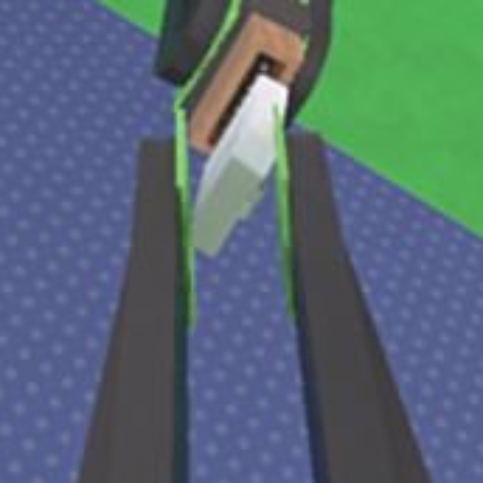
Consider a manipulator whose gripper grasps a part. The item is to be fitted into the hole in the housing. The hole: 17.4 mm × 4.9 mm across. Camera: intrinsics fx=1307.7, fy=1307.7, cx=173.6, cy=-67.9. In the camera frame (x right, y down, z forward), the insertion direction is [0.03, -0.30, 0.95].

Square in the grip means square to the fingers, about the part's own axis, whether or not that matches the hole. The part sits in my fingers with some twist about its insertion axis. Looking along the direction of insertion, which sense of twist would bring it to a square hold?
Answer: Counterclockwise
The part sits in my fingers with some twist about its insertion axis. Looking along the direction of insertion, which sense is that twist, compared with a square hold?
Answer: Clockwise
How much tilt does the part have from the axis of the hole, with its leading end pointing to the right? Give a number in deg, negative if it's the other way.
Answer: 7
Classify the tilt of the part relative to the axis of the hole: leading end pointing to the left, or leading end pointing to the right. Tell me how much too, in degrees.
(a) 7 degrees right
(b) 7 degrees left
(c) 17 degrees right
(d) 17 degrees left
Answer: a
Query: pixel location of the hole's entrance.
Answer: x=245, y=104
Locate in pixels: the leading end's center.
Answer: x=246, y=127
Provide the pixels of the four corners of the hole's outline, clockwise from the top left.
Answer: x=259, y=49, x=287, y=64, x=232, y=156, x=204, y=142
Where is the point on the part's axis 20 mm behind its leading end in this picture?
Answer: x=231, y=191
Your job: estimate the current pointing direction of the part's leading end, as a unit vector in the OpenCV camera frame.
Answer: [0.15, -0.27, 0.95]
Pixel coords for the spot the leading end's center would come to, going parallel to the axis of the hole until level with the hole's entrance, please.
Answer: x=245, y=103
